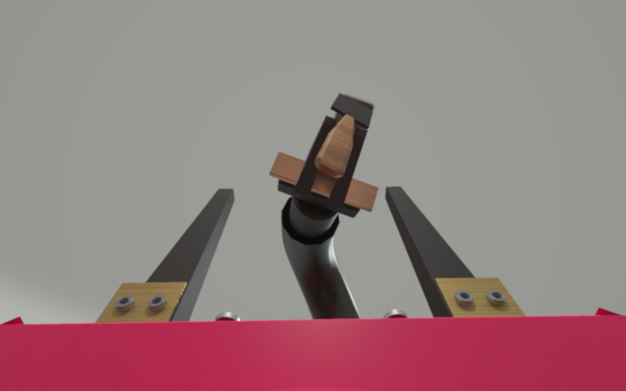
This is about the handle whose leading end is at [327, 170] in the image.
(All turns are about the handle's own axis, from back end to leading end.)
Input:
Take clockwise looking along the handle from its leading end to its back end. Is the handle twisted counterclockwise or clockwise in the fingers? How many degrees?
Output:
clockwise, 9°
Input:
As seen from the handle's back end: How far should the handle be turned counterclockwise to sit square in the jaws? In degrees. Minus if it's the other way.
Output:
-9
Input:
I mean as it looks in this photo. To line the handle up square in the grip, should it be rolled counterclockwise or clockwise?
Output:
counterclockwise
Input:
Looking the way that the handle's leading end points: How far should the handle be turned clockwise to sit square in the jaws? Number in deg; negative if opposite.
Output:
+9
